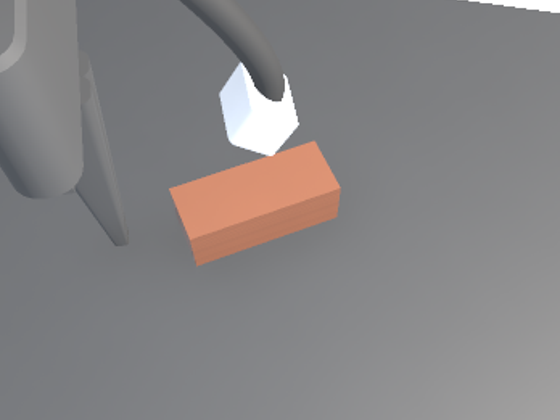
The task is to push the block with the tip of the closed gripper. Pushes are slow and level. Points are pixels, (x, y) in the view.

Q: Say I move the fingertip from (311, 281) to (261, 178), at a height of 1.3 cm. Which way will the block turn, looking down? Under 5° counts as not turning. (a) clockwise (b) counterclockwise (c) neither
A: b

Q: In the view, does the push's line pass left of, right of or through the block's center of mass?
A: Right of it

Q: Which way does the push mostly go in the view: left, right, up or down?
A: up
